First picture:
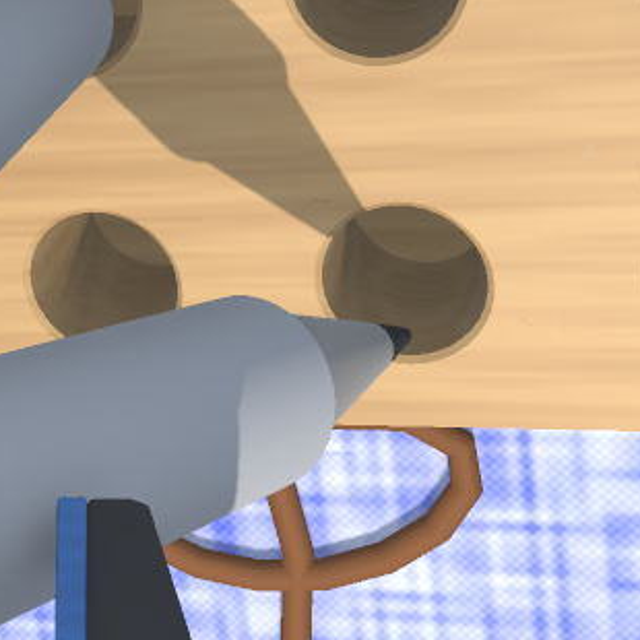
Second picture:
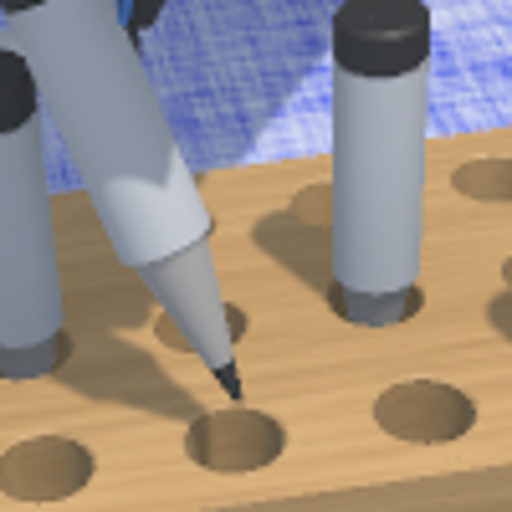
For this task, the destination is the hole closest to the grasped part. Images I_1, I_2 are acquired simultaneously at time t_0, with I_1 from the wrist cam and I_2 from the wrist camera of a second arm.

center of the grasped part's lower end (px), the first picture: (404, 335)
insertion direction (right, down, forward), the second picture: [0.10, 0.76, 0.64]
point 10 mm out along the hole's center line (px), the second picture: (232, 398)
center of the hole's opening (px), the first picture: (402, 284)
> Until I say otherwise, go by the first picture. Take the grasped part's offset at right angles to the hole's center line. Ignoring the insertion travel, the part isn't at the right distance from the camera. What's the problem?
It's too far from the camera.
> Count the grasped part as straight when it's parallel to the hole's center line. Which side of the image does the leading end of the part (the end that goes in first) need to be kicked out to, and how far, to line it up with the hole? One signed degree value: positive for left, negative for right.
22°
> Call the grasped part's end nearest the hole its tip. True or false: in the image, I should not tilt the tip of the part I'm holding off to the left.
False
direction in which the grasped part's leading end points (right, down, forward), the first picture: [0.59, 0.01, 0.81]
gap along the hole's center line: 10.6 mm
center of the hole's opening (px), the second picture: (234, 437)
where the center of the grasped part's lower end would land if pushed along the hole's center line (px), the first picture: (412, 295)
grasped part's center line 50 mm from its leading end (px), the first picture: (169, 420)
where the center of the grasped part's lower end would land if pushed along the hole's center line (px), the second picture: (240, 441)
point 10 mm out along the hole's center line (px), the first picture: (394, 321)
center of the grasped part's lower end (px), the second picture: (238, 400)
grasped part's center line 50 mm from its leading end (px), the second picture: (135, 174)
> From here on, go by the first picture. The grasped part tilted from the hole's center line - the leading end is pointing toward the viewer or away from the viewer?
away
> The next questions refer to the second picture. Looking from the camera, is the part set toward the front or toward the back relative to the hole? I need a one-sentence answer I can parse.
It is set toward the front.
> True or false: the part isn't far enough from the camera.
True
